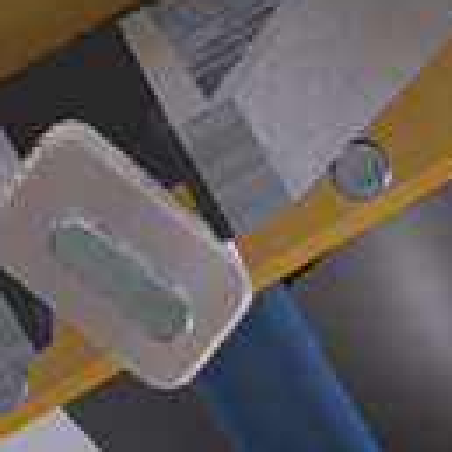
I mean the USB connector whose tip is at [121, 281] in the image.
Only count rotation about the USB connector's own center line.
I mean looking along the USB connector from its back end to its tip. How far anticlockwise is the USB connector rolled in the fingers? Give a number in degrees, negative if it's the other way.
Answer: -21
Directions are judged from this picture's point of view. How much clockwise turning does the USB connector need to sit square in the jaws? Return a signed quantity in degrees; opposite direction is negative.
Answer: 21
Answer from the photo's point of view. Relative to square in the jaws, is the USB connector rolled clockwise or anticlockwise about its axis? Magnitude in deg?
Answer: anticlockwise, 21 degrees
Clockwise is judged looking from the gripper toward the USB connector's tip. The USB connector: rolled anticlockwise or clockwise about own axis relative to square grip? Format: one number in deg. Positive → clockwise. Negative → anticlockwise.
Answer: 21
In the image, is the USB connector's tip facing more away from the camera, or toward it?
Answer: toward
